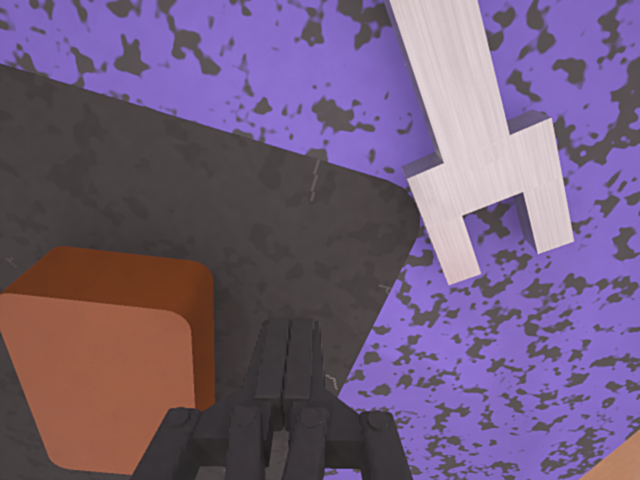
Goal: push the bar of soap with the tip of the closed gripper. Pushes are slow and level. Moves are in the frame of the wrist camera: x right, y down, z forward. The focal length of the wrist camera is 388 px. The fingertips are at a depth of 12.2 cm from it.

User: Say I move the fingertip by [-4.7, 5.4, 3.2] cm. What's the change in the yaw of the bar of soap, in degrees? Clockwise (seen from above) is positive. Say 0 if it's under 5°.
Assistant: 20

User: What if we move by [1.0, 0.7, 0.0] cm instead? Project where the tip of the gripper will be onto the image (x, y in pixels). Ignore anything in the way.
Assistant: [323, 356]
